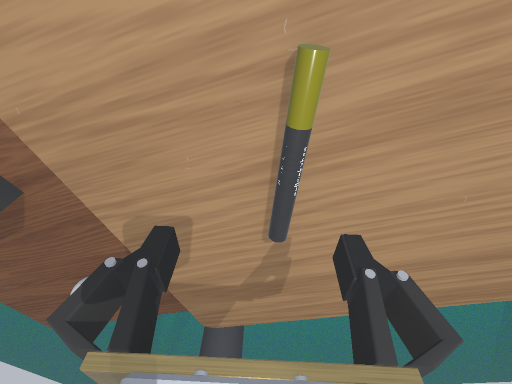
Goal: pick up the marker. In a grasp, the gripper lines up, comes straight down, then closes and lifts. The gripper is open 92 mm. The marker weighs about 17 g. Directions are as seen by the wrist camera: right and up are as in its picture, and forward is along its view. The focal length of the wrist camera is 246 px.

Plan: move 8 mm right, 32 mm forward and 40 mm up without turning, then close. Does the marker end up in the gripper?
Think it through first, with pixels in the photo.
Open fingertips: (202, 174) and (332, 180)
Their height above the table: 6 mm
Way in: clear.
The fingers overlap it by 10 mm from their tips.
Width at the pads: 17 mm
Once gripped, the pads press on it head-on.
Weight: about 17 g
Center of mass: (291, 165), 12 mm horizontally from the middle of where it's gripped
The pads can hold that.
Answer: Yes
